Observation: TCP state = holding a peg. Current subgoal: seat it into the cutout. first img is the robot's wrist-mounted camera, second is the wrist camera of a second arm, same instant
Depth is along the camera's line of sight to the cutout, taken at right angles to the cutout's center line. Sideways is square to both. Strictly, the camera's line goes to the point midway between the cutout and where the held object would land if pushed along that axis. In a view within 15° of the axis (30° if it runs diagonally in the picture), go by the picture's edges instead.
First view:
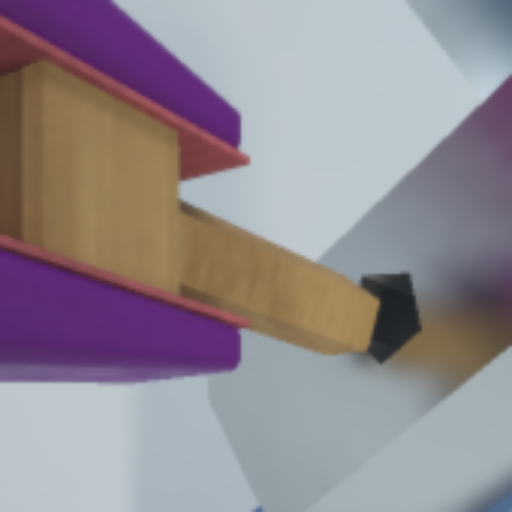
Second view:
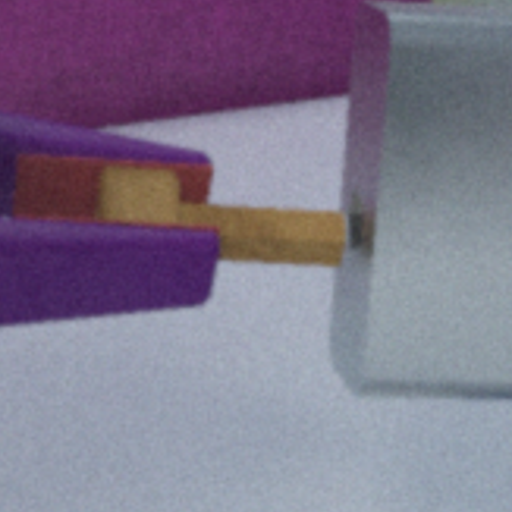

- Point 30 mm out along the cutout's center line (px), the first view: x=180, y=238
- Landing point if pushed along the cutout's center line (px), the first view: x=358, y=323

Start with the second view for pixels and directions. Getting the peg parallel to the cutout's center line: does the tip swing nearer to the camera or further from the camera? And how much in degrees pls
2 deg further
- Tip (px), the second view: x=340, y=238

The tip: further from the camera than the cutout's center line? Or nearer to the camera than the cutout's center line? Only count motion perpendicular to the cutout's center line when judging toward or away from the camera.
Further

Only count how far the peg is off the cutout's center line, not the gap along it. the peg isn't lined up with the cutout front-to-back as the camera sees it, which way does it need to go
forward, toward the camera
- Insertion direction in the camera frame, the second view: [0.99, 0.04, 0.15]
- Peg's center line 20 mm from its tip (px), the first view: x=216, y=267
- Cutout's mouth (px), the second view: x=355, y=220
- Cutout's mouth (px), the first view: x=383, y=314
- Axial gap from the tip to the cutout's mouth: 2 mm
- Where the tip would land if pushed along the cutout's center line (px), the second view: x=352, y=238
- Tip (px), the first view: x=346, y=319
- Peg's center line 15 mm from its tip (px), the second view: x=258, y=233
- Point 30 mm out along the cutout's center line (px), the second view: x=190, y=215

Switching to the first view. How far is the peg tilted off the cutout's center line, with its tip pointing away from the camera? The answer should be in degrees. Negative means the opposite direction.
-1
